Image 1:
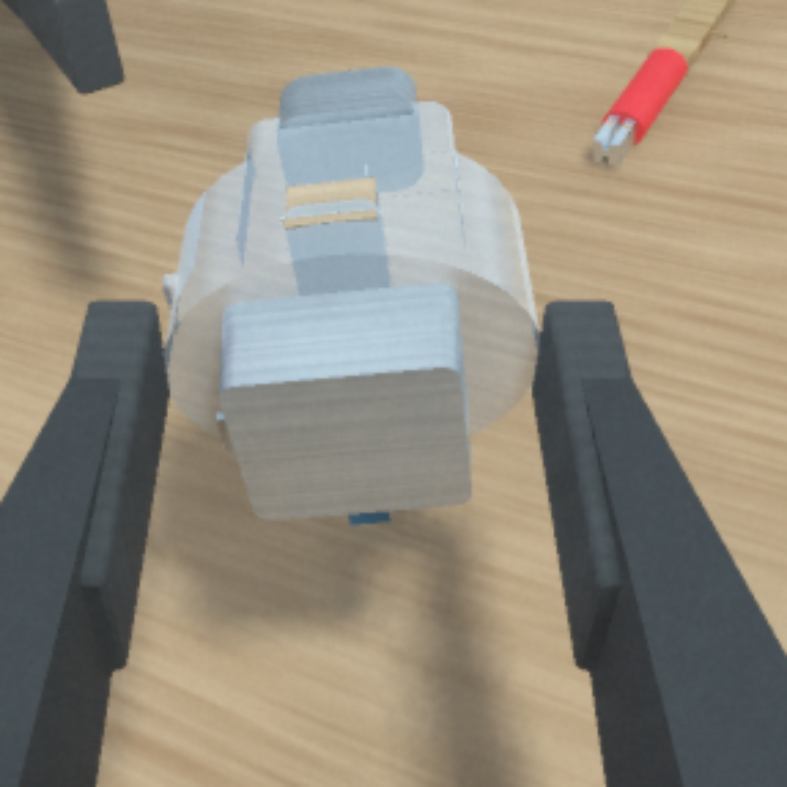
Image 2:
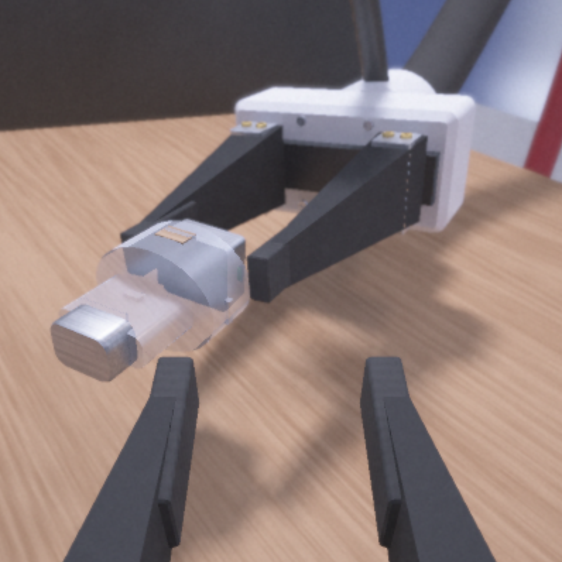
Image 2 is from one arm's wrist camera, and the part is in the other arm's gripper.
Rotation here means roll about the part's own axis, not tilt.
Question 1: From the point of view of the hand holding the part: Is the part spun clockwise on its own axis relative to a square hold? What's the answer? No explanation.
no
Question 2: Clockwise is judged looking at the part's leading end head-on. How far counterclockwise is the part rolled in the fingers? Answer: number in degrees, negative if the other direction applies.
-8
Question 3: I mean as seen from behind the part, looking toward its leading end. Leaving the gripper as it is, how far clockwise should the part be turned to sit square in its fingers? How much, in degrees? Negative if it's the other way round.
8
